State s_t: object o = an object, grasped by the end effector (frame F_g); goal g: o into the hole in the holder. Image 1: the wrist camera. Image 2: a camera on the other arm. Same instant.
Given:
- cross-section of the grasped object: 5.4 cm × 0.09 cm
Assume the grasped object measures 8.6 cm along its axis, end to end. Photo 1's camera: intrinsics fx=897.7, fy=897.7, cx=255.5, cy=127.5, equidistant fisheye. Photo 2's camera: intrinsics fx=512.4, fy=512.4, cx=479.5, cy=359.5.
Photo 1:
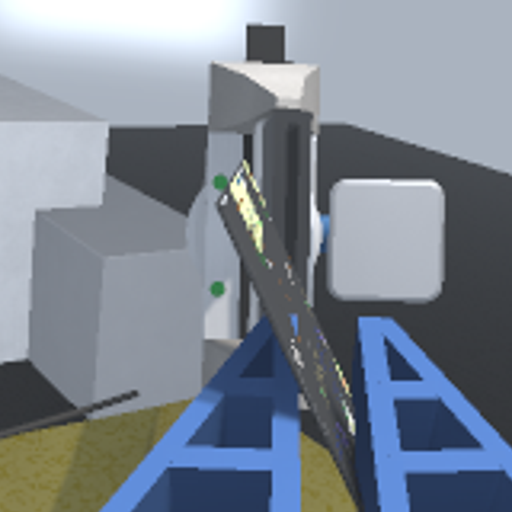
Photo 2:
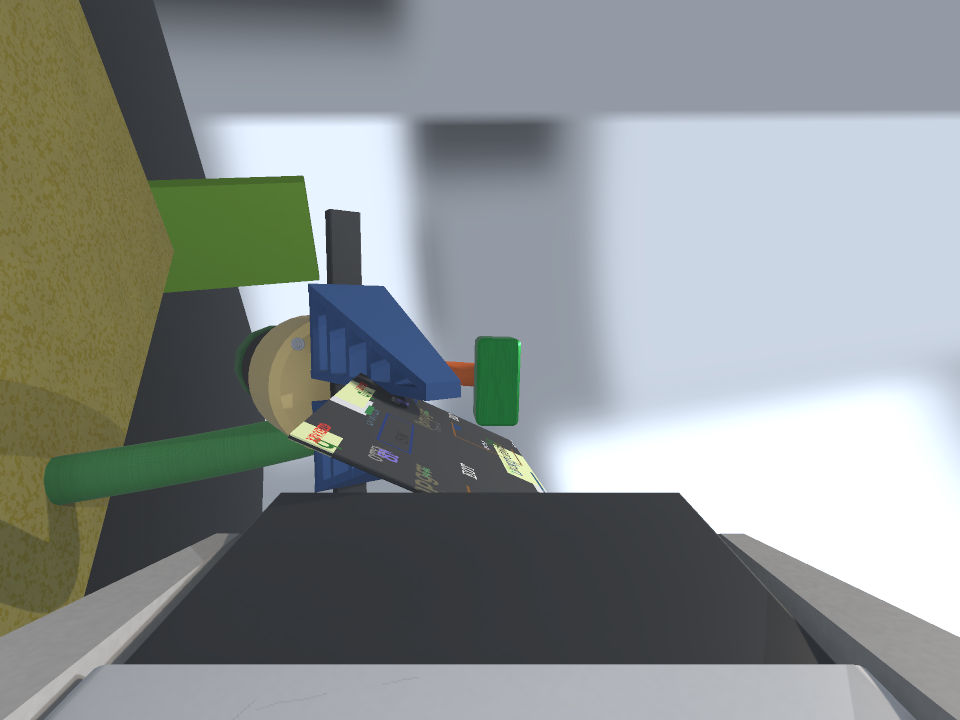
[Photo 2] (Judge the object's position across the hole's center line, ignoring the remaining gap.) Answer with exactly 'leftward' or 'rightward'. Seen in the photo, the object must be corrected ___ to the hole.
rightward

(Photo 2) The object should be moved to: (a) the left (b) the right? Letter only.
b

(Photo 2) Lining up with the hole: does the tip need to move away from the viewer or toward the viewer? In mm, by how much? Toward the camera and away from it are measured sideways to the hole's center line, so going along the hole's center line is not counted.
Away, 1 mm

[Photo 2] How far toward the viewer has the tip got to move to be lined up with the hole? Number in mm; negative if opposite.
-1

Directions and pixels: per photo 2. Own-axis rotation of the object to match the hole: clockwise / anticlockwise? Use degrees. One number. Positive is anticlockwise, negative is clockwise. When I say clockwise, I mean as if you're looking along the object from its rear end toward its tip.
-26

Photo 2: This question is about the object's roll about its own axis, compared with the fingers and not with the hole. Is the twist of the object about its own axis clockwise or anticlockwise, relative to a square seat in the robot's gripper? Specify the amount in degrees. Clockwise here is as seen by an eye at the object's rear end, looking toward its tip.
Anticlockwise, 26°

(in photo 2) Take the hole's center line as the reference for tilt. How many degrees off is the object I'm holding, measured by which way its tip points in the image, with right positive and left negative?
6°

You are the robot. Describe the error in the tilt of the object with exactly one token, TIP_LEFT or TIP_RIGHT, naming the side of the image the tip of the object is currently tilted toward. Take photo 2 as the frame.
TIP_RIGHT

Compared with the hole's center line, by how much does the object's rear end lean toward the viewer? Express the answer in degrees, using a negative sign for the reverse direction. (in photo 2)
-5

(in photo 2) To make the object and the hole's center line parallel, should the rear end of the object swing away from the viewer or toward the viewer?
Toward
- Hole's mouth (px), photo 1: [290, 252]
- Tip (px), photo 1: [295, 276]
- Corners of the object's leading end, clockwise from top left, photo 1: [243, 167], [247, 166], [344, 380], [340, 381]
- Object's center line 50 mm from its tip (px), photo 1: [303, 334]
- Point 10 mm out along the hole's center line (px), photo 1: [295, 255]
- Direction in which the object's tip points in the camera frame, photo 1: [0.02, -0.02, 1.00]
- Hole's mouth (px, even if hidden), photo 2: [479, 518]
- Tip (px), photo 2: [449, 504]
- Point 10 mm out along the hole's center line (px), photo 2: [479, 491]
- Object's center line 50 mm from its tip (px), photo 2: [440, 433]
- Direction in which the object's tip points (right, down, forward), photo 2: [0.10, 0.08, -0.99]
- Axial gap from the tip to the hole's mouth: 3 mm
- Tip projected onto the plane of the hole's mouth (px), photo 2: [448, 512]
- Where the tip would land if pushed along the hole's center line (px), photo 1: [294, 275]
